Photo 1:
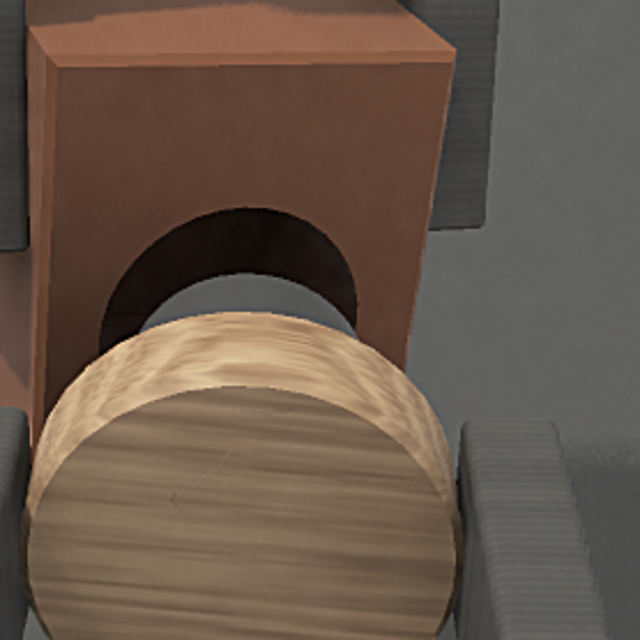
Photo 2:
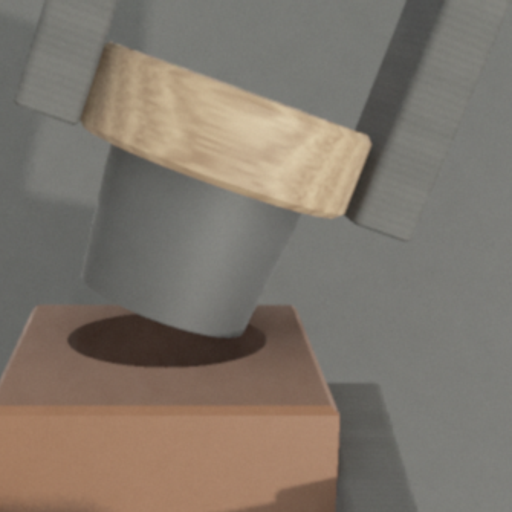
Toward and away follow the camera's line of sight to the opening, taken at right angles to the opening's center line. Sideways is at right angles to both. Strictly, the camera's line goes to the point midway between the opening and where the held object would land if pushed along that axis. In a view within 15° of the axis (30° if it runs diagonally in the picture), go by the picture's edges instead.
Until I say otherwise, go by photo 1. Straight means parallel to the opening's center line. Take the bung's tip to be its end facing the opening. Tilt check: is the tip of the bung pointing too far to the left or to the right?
right

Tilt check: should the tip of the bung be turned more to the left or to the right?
left

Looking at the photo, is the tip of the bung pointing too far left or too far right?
It's pointing too far right.

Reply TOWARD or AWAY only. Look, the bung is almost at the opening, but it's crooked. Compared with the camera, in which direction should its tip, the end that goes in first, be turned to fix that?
TOWARD

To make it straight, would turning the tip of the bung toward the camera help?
Yes

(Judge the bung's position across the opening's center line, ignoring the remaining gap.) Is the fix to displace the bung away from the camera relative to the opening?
No

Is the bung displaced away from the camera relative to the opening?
Yes

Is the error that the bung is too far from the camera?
Yes
